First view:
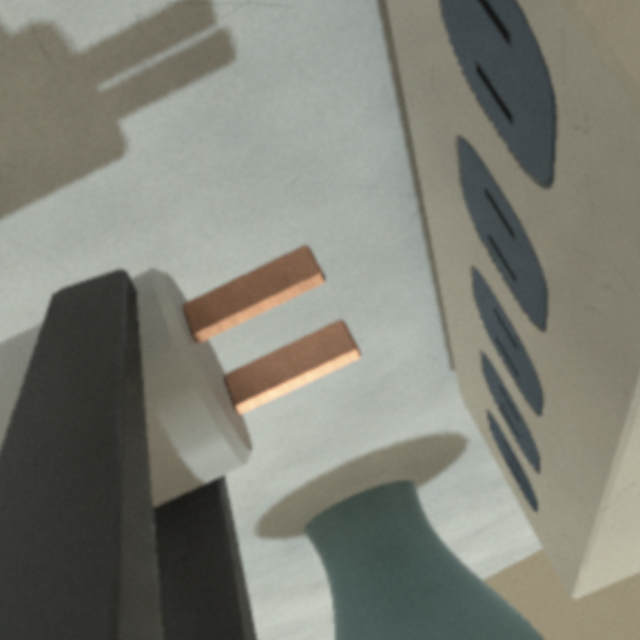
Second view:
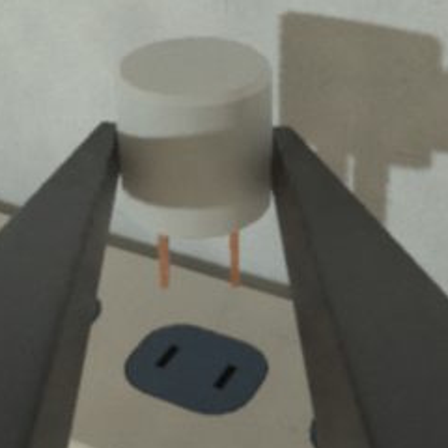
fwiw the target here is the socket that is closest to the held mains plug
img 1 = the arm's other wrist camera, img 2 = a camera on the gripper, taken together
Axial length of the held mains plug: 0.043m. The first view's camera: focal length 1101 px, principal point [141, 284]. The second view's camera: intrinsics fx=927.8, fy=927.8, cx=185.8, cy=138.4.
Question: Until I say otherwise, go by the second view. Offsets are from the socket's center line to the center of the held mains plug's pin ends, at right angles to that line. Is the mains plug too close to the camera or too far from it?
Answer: Too far
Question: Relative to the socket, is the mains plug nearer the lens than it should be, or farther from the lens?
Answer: Farther
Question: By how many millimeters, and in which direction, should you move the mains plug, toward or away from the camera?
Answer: 0.7 mm toward the camera
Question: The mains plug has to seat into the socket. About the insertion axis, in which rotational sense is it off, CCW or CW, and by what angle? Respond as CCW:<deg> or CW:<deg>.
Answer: CCW:28
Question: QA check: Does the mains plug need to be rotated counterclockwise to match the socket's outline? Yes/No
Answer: No
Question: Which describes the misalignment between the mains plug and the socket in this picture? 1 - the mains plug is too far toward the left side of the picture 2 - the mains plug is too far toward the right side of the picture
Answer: 2
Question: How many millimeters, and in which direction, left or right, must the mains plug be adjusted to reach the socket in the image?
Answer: 1.5 mm, left
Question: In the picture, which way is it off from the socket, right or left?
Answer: right
